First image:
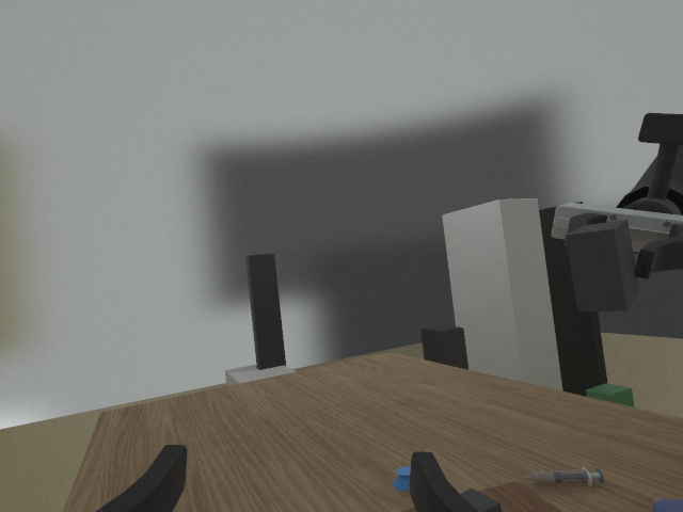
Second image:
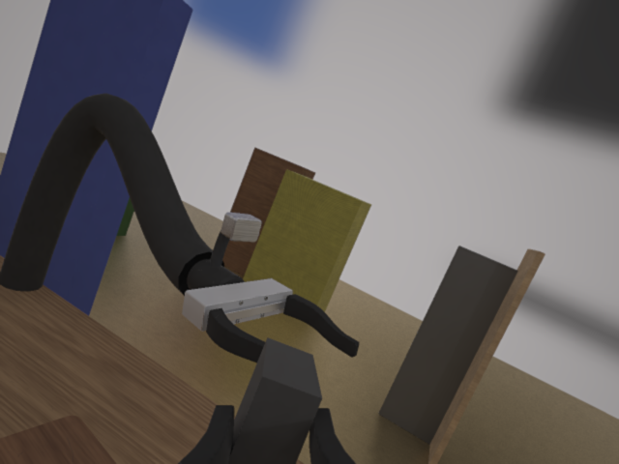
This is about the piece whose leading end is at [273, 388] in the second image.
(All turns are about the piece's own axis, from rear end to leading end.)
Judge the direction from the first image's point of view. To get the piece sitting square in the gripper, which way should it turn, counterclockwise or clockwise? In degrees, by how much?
18.6 degrees clockwise
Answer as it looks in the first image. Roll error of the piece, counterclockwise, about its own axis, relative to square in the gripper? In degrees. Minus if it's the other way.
+18.6
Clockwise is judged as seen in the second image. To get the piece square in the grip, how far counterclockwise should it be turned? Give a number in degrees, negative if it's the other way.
+18.6
